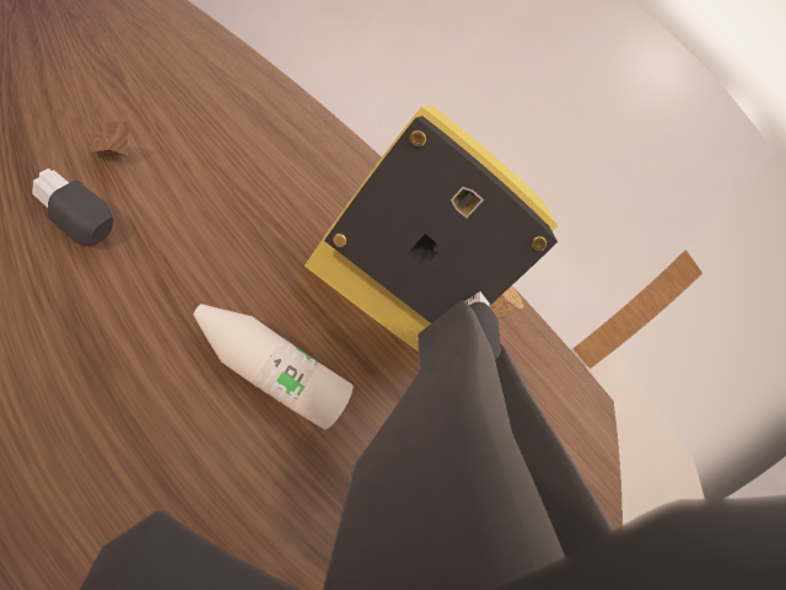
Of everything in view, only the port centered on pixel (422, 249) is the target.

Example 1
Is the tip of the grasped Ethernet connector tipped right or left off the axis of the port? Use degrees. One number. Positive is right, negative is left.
0
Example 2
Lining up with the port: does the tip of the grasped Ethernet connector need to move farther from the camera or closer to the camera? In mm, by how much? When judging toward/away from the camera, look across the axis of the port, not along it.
19.6 mm closer
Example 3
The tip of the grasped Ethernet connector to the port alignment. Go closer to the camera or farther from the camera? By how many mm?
19.6 mm closer
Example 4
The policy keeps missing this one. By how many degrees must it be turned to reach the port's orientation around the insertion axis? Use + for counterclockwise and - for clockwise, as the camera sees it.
11°
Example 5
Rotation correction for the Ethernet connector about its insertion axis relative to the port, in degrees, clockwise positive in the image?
-11
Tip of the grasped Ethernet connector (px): [473, 304]
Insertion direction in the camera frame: [0.21, -0.48, 0.85]
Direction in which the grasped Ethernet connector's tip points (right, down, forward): [0.20, -0.41, 0.89]
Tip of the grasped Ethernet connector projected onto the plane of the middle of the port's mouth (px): [473, 301]
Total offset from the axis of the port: 30.9 mm
